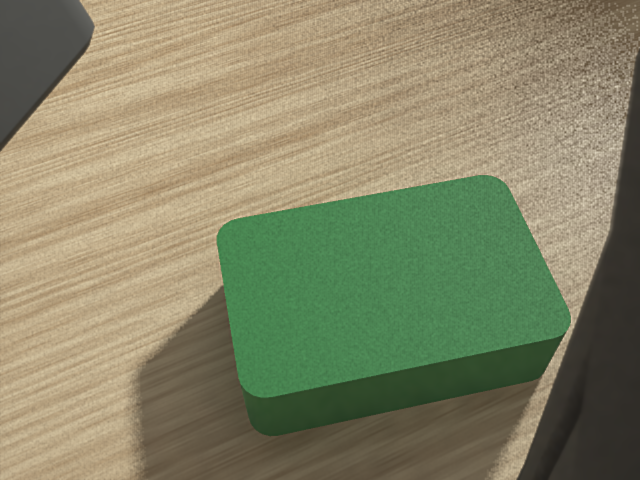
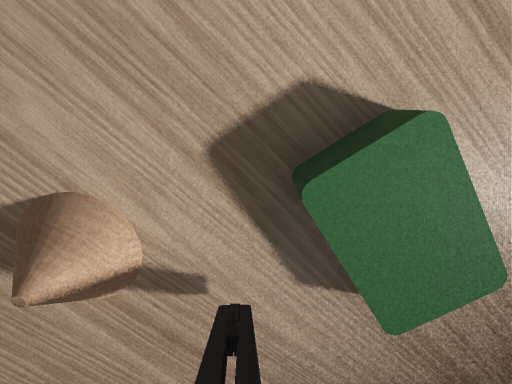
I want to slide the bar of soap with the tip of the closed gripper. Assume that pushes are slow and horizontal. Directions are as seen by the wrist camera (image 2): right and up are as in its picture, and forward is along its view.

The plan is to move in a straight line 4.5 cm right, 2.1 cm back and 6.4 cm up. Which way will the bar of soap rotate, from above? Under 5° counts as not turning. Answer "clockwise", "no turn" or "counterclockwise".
clockwise
